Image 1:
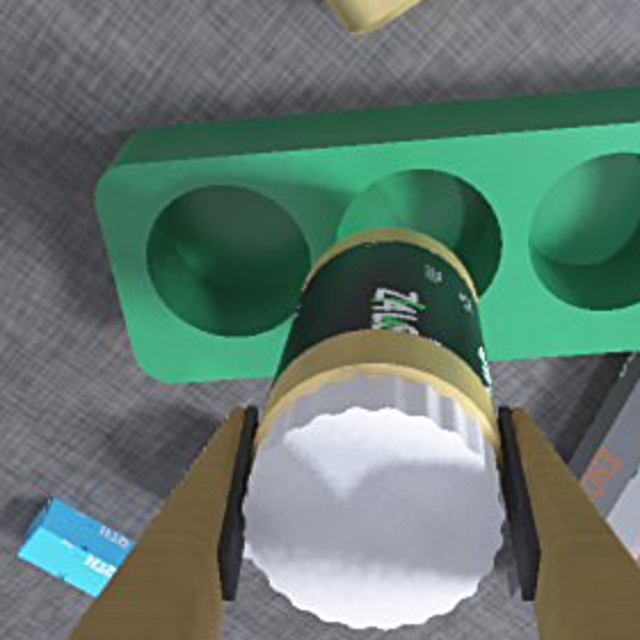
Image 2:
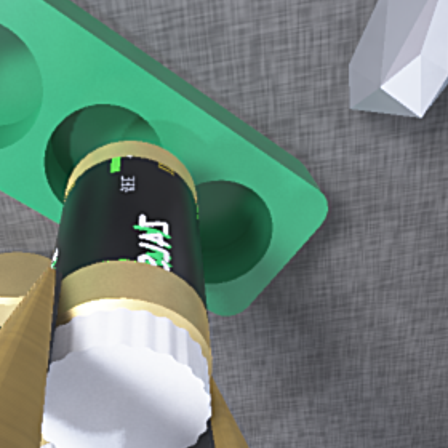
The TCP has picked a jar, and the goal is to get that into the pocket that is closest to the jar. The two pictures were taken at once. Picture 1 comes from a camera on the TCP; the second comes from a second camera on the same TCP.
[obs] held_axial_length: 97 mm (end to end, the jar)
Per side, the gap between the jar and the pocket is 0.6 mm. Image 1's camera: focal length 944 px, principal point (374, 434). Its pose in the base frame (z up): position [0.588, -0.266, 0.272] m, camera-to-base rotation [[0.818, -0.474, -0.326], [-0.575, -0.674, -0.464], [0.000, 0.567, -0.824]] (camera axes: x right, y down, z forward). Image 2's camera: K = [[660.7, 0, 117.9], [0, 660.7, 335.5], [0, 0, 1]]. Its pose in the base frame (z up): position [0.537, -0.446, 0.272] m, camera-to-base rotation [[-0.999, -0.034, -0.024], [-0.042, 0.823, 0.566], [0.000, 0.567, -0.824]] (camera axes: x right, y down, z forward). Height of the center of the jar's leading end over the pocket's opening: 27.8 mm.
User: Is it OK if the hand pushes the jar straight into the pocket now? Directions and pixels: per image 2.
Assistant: No. Tilt the jar's back end 2 degrees right and 7 degrees toward the camera, pivoting on its leading end. Shift the jar 9.5 mm left and 1.6 mm toward the camera. Then slide it straight in.
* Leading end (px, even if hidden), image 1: (388, 312)
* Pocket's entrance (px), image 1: (419, 250)
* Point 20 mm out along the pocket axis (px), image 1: (422, 282)
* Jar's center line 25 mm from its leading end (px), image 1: (385, 350)
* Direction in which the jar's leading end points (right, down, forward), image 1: [0.04, -0.46, 0.88]
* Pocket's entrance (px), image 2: (104, 165)
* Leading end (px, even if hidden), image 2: (131, 199)
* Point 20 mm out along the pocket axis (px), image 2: (103, 186)
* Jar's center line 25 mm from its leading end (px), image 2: (128, 239)
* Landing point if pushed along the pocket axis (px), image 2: (129, 170)
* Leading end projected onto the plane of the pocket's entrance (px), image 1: (387, 265)
